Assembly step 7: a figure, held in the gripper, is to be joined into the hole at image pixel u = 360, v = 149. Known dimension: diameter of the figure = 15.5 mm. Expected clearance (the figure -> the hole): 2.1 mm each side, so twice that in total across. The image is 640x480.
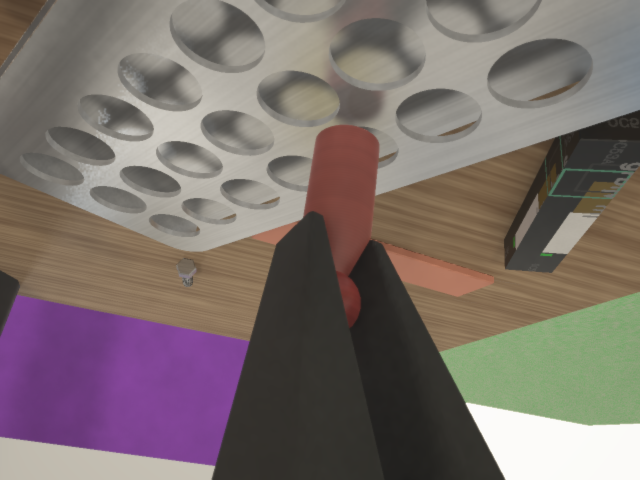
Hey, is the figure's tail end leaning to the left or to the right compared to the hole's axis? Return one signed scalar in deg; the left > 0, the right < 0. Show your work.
Leading end at (347, 143)
20 mm back along its center line: (338, 217)
If it were straight, that would be at (338, 217)
The difference has a component of 0.0 px to the left
At about 4.47 px/mm, that's 0.0 / 4.47 = 0.0 mm
Its tail end leans asin(0.0 / 20) = 0° that way
Final answer: 0

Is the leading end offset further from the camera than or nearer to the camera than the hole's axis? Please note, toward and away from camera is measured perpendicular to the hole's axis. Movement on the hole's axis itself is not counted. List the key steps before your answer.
Leading end at (347, 143), hole at (360, 149)
Gap along the axis ≈ 5.7 mm
Pushed straight in, it lands at (350, 124)
Its miss has a component of 23.8 px nearer to the camera
Scale that way ≈ 2.36 px/mm
Offset = 23.8 / 2.36 = 10.1 mm
Final answer: nearer

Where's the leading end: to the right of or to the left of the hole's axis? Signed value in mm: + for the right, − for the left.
-3.5
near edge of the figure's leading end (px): (349, 124)
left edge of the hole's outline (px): (323, 145)
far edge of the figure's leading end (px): (345, 160)
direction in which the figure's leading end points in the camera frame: [0.13, -0.90, 0.42]
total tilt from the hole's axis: 0°
